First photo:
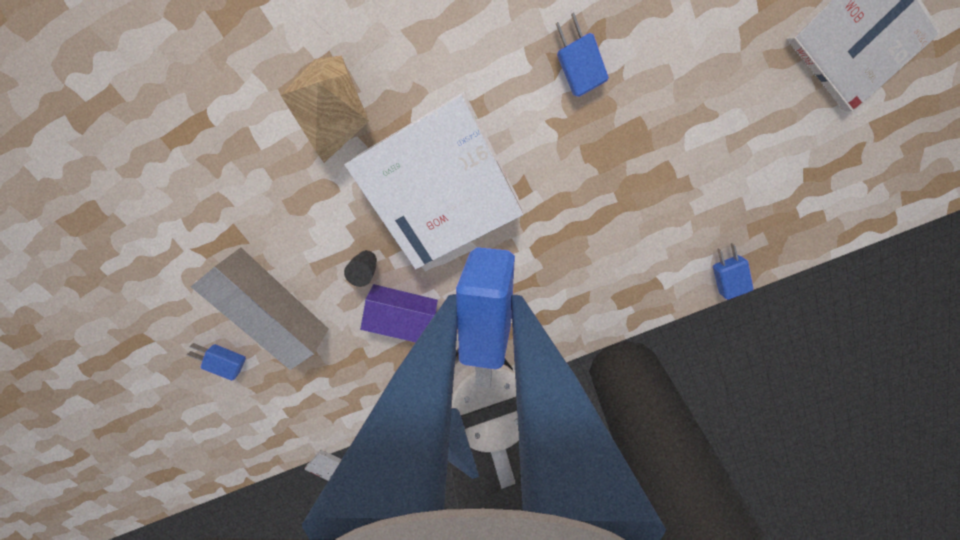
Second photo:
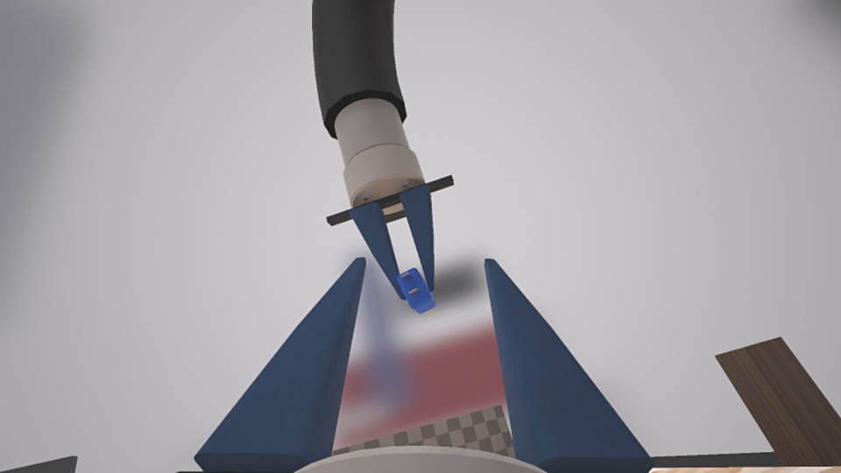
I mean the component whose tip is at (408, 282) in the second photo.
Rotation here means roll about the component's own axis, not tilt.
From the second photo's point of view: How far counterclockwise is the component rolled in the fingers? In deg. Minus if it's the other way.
10
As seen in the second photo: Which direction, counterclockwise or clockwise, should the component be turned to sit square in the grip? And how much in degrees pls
Clockwise, 10°
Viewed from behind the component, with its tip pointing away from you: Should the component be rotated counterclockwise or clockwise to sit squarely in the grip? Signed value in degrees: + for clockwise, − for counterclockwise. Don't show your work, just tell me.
-10
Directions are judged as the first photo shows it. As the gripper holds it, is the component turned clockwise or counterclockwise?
Clockwise
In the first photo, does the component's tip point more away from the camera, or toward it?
Away
